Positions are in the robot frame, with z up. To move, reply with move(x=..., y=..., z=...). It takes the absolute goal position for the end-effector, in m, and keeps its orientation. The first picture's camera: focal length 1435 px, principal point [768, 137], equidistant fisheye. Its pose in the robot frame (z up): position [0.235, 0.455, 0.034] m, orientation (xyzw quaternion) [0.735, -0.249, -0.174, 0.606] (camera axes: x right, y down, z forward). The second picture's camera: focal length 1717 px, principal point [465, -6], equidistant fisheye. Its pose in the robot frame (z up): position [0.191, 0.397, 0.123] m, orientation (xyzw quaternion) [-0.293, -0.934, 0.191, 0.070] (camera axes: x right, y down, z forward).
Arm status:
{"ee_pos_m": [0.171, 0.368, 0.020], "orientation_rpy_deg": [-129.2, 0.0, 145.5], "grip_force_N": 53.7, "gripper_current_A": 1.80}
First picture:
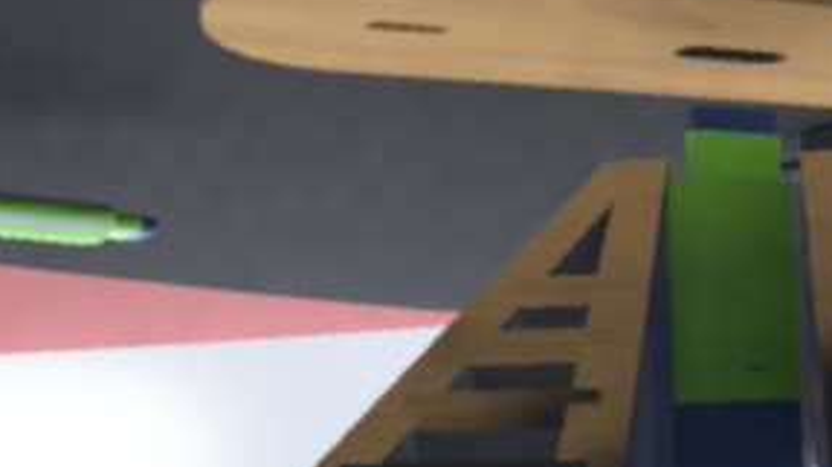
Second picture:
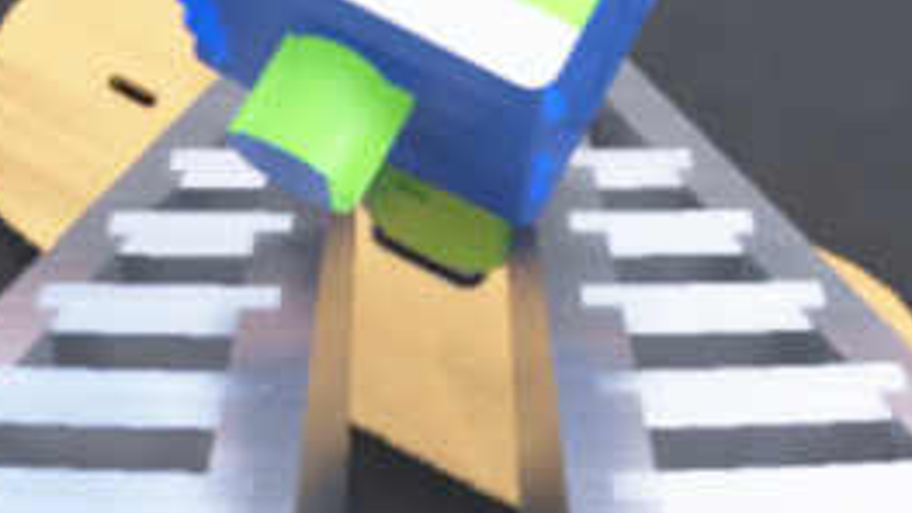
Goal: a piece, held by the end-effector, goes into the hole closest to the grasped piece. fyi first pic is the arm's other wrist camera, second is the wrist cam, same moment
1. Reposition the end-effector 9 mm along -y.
move(x=0.171, y=0.359, z=0.020)

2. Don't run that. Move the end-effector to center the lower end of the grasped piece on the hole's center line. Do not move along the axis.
move(x=0.170, y=0.367, z=0.020)
